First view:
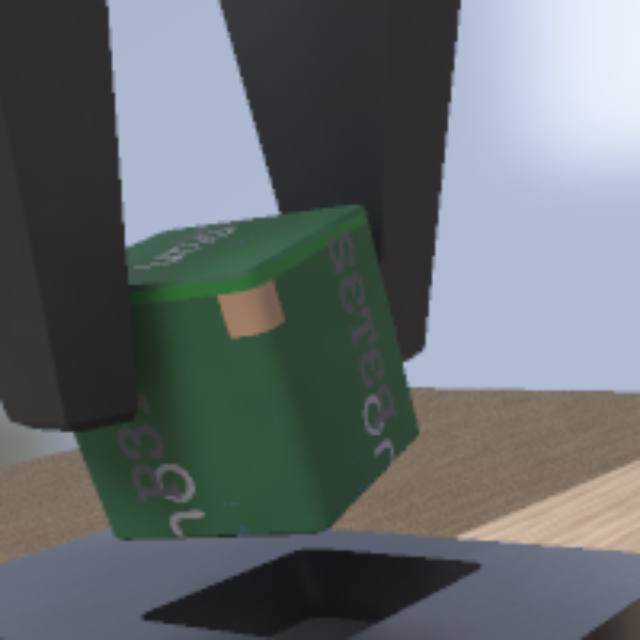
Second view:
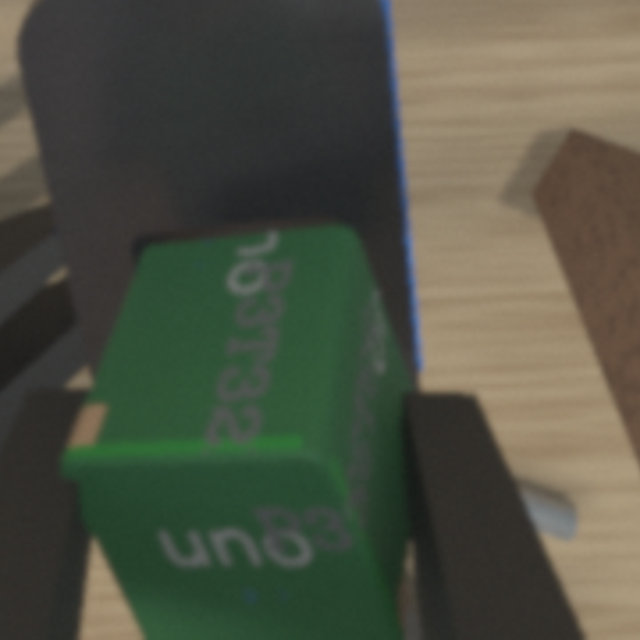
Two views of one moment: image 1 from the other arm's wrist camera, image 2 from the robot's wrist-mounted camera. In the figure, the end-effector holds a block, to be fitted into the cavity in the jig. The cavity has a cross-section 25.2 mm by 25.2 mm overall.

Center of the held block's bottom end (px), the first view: [274, 484]
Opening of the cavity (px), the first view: [316, 590]
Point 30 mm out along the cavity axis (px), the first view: [267, 275]
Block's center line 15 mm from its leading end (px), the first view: [228, 342]
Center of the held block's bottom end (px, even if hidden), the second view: [278, 322]
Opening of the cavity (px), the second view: [247, 308]
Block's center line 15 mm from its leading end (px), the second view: [250, 459]
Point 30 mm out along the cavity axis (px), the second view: [245, 589]
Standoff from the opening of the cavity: 9 mm
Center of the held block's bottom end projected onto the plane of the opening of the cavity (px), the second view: [276, 254]
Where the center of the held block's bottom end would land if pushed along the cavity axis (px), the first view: [288, 571]
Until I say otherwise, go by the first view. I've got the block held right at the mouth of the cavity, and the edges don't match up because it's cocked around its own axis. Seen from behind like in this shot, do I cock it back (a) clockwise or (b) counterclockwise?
a
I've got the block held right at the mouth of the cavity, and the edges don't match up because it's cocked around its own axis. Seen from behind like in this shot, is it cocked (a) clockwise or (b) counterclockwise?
b
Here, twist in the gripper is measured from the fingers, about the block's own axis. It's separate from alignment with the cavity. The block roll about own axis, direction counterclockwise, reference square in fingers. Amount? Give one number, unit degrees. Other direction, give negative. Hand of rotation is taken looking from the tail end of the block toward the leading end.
+19
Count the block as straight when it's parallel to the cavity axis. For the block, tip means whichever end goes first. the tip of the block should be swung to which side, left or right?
left
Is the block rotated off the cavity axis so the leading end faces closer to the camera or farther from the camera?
Farther
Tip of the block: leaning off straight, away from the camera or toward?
Away
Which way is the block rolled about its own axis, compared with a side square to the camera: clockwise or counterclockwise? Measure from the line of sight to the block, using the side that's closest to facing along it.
Clockwise
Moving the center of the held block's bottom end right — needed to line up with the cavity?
Yes
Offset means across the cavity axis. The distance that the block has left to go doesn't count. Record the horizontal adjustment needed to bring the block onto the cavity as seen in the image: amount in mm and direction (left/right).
3 mm right
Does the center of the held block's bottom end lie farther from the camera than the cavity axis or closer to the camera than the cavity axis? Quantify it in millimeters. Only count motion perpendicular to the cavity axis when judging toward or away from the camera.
8 mm farther
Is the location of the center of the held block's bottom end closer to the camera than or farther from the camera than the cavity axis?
Farther
